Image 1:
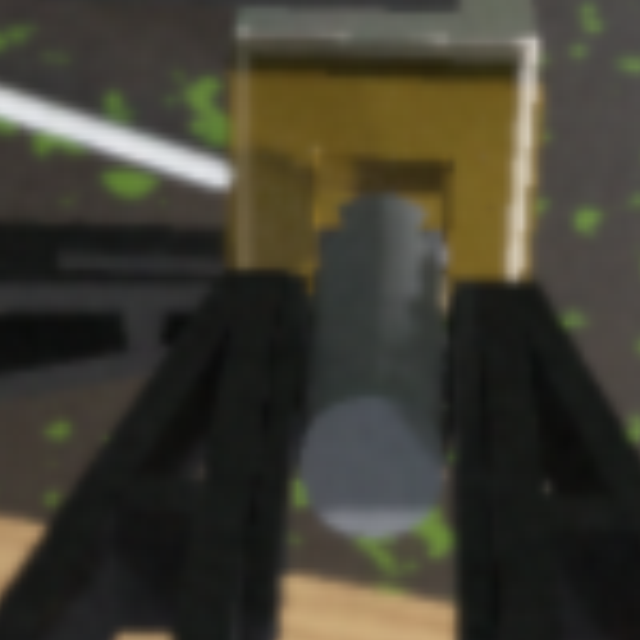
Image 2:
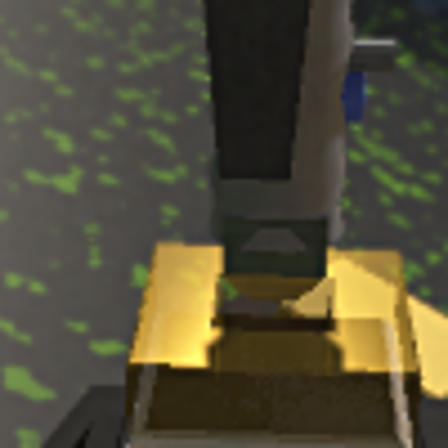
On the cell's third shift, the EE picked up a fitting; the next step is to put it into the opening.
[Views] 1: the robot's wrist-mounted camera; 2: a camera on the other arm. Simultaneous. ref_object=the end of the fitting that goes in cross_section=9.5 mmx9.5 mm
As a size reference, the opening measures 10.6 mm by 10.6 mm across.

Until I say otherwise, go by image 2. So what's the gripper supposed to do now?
It's lined up and straight, so slide it straight in.
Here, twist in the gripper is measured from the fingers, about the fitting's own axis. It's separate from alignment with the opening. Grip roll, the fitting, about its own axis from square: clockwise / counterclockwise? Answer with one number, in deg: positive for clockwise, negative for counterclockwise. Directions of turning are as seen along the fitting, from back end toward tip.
0
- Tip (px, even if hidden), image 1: (380, 222)
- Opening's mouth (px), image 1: (379, 218)
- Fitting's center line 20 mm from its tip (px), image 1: (375, 361)
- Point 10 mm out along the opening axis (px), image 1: (377, 282)
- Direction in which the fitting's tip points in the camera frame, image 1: [0.05, -0.45, 0.89]
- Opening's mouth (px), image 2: (275, 302)
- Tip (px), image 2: (273, 290)
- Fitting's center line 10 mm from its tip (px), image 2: (276, 191)
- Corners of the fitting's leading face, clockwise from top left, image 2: (251, 280), (296, 281), (296, 301), (250, 300)
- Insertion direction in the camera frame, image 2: [-0.01, 0.89, 0.46]
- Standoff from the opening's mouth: 1.1 mm
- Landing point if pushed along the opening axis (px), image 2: (273, 301)
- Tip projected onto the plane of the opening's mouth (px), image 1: (381, 216)
